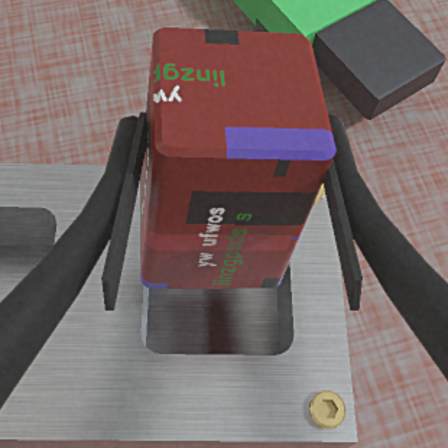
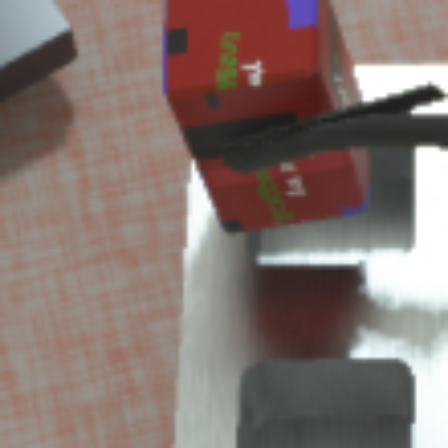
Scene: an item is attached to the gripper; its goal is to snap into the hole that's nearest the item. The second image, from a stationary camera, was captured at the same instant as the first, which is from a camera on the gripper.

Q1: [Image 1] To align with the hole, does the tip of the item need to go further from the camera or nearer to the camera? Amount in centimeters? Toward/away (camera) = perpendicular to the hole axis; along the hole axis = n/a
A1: 0.6 cm nearer

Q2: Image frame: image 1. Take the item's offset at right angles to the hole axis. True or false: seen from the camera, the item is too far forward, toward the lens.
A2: False

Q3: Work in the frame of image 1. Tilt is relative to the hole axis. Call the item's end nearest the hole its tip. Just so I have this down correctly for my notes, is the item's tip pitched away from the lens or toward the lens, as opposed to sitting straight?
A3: Toward

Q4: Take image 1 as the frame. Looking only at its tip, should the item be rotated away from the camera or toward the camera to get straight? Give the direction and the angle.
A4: Away from the camera, 9°

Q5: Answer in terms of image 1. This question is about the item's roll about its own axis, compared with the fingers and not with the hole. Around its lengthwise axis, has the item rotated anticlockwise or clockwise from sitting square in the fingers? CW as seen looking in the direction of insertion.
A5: Anticlockwise

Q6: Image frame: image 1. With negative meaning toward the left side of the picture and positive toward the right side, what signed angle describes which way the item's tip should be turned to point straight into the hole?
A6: +4°

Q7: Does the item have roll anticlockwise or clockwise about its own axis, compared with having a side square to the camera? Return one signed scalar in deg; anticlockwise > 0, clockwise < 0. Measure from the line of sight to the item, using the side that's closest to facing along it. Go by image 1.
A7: 15

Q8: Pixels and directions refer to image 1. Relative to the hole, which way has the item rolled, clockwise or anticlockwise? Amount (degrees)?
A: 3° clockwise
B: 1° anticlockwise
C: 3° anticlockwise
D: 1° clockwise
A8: C
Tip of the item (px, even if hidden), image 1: (207, 228)
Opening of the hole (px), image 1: (217, 278)
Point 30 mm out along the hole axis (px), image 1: (226, 222)
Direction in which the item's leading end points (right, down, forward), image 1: [-0.13, 0.66, 0.74]
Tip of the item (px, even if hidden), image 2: (295, 166)
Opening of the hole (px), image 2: (333, 188)
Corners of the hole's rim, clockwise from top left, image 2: (252, 118), (418, 115), (416, 260), (245, 264)
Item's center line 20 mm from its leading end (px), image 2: (269, 100)
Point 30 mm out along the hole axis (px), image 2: (321, 102)
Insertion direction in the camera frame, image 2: [-0.01, 0.60, 0.80]
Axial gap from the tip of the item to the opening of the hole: 1.3 cm
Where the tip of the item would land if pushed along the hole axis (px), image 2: (300, 201)
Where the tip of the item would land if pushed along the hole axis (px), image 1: (205, 251)

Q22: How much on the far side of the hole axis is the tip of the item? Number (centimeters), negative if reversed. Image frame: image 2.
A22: -0.2

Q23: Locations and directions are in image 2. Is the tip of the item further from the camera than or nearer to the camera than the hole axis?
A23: Nearer
